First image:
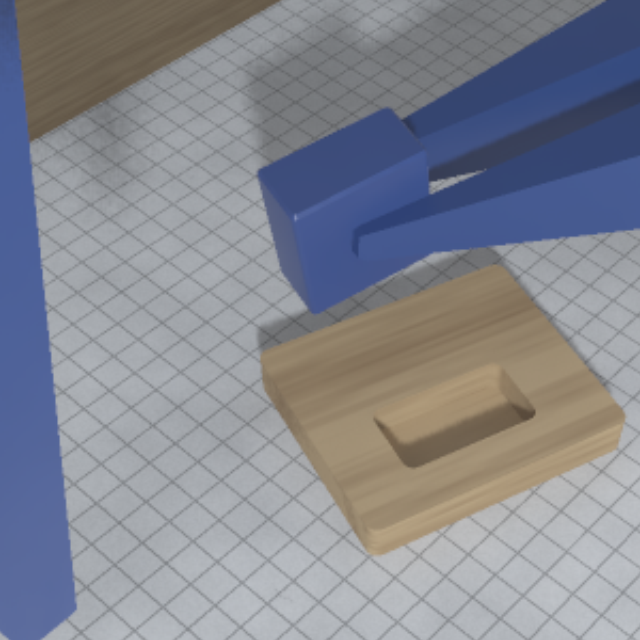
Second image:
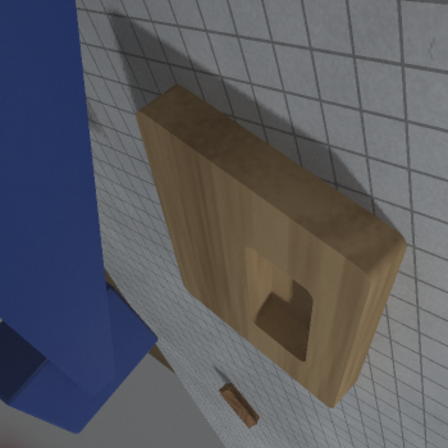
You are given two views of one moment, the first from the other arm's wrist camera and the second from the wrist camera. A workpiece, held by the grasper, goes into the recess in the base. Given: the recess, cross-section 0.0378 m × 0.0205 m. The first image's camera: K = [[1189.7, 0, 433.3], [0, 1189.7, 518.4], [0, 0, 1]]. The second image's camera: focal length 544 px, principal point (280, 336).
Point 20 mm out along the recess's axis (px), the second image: (222, 364)
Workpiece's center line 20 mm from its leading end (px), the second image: (66, 356)
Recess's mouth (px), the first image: (454, 414)
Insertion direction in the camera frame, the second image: [0.66, -0.67, 0.34]
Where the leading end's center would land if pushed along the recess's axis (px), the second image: (180, 246)
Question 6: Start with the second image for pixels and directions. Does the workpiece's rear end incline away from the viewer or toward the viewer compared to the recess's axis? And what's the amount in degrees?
5° away
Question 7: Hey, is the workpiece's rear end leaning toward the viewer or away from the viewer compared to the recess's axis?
Away
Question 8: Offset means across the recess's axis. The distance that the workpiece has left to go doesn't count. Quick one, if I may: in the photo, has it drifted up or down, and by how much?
Up, 29.7 mm
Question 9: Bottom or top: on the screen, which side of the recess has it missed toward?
top
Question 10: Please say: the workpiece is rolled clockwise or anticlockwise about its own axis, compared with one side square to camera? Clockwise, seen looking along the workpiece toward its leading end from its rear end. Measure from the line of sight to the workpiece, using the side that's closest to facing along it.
Anticlockwise
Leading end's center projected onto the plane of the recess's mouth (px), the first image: (358, 327)
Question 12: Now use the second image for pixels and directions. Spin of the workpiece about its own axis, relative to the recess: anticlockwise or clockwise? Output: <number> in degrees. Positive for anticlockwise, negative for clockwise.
+2
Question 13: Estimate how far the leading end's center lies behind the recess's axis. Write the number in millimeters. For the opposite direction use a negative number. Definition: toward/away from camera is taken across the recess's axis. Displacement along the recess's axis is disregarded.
+23.5
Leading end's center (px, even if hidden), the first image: (357, 262)
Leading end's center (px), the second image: (117, 299)
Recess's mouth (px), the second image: (277, 310)
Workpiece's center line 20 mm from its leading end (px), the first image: (349, 206)
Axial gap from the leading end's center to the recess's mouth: 23.3 mm
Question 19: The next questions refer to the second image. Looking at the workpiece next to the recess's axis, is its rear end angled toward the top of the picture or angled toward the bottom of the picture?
Down
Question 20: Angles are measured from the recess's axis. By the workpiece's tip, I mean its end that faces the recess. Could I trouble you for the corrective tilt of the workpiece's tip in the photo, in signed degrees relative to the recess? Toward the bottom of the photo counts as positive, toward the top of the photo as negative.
+7°
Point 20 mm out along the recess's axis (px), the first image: (459, 360)
